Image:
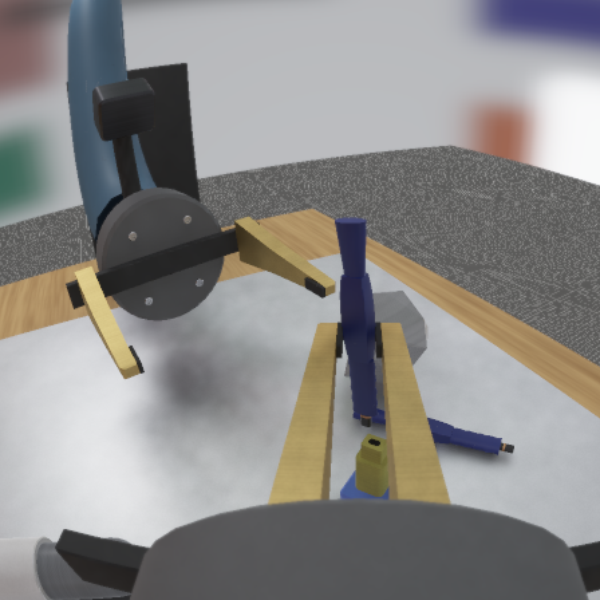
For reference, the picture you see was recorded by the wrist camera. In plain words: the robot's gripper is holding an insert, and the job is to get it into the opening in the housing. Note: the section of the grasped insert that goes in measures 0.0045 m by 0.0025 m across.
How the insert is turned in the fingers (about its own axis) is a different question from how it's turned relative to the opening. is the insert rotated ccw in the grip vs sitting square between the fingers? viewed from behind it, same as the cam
no

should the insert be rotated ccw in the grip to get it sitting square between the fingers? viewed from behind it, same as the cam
yes

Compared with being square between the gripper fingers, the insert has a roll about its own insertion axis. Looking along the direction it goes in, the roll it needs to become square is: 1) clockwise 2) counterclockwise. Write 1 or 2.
2

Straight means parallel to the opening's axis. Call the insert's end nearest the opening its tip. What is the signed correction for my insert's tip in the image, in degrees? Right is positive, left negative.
-4°

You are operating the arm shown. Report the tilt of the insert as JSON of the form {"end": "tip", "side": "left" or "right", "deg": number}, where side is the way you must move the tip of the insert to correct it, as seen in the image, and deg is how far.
{"end": "tip", "side": "left", "deg": 4}

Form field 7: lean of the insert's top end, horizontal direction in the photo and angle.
Left, 4°

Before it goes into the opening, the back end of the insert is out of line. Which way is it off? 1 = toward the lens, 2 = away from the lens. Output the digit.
2

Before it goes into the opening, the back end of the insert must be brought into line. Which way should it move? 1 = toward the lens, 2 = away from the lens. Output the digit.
1

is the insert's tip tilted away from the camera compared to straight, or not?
no

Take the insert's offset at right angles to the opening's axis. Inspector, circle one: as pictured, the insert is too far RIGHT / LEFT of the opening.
Left

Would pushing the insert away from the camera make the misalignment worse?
Yes
